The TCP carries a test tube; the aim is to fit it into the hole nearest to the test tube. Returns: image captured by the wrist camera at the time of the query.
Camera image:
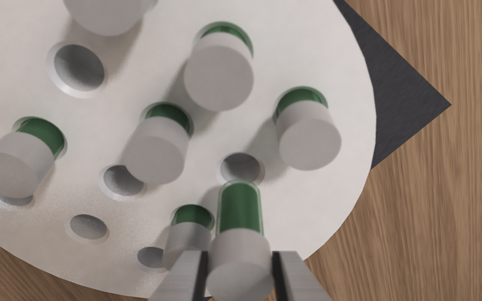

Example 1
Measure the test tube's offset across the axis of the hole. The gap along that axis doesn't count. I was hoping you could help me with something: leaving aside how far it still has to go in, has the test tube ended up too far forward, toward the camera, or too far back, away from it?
back

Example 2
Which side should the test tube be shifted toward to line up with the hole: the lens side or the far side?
the lens side

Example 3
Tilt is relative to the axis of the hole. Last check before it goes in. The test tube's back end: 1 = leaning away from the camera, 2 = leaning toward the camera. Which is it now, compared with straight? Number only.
2

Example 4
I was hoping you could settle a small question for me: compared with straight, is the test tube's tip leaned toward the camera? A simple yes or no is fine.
No
